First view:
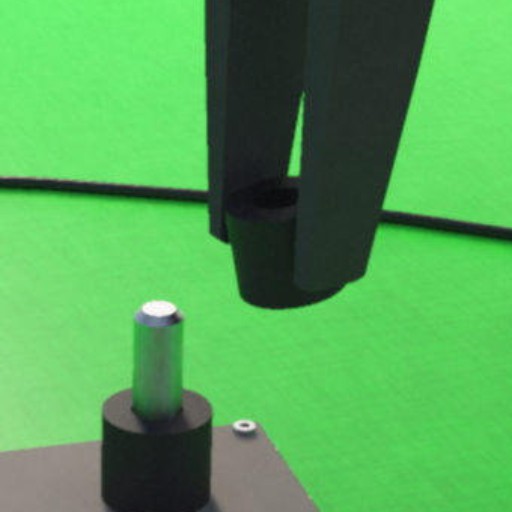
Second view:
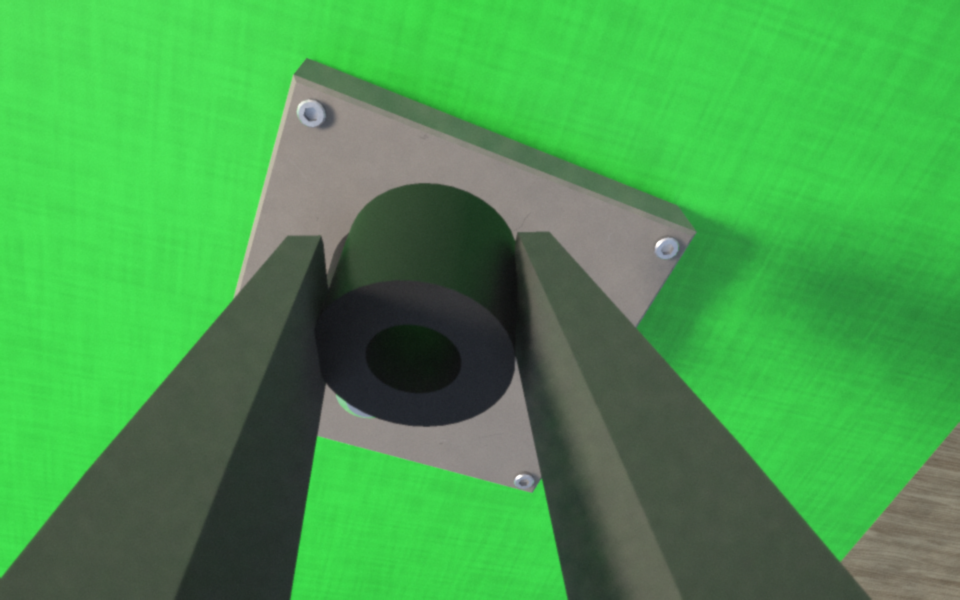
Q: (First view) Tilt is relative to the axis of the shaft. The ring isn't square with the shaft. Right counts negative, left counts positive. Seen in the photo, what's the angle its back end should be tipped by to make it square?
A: -10°
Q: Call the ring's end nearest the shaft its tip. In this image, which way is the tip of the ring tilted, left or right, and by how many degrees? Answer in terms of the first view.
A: Right, 10 degrees
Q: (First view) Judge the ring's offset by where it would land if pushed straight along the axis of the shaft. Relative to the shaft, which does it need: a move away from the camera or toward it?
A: toward
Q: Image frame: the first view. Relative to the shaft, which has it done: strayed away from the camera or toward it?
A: away
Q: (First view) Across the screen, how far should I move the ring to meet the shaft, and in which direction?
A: 30.1 mm to the left
